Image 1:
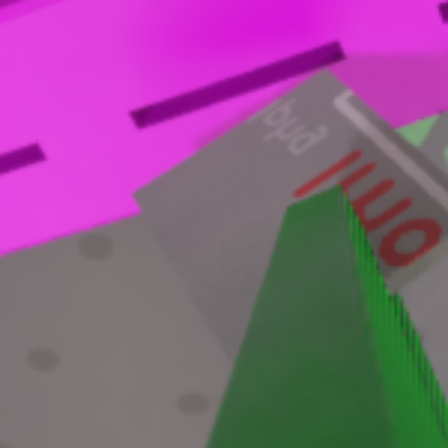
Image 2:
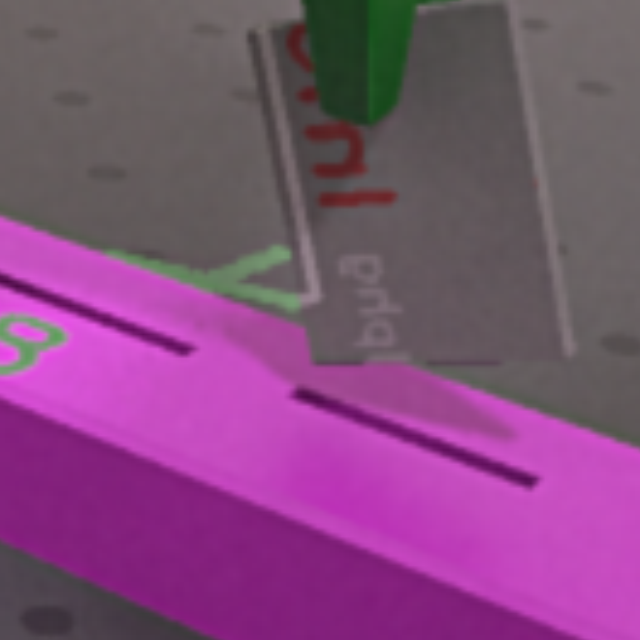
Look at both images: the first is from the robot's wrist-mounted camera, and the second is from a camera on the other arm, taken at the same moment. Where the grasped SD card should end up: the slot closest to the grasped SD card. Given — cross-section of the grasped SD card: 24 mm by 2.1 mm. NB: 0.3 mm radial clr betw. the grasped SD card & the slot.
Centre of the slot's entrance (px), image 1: (236, 86)
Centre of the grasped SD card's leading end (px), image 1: (232, 137)
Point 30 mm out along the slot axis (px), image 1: (246, 264)
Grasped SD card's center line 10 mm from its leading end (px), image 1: (268, 180)
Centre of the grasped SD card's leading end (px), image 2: (439, 359)
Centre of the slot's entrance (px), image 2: (410, 436)
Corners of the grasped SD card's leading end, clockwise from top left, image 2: (312, 366), (322, 358), (575, 353), (566, 361)
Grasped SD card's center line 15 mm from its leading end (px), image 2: (410, 200)
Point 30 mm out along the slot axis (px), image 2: (460, 133)
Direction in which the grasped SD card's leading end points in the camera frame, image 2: [0.24, 0.93, 0.27]
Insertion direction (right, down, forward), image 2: [-0.01, 0.87, 0.50]
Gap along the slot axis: 8 mm
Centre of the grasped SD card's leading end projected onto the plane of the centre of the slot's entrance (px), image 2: (427, 435)
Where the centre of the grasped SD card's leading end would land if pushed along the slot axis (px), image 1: (230, 97)

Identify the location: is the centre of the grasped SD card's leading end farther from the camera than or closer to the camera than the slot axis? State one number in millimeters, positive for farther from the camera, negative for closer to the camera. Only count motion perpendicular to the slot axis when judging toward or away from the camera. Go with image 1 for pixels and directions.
1

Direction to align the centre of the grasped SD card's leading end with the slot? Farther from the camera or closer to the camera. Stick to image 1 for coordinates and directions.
Closer

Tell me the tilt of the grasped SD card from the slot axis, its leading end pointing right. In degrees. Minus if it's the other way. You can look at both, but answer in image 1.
-19

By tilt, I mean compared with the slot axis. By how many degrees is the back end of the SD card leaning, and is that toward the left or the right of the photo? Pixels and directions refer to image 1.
19°, toward the right.

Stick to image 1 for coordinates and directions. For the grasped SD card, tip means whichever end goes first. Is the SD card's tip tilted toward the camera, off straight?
No.

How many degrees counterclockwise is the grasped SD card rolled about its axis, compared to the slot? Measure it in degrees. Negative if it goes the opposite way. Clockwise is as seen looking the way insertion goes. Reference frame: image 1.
5

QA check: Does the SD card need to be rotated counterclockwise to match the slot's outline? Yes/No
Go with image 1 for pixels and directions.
No

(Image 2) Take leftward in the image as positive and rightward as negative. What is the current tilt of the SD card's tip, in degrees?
-18°

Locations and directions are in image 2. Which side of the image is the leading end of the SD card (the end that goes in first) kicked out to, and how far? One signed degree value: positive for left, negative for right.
-18°
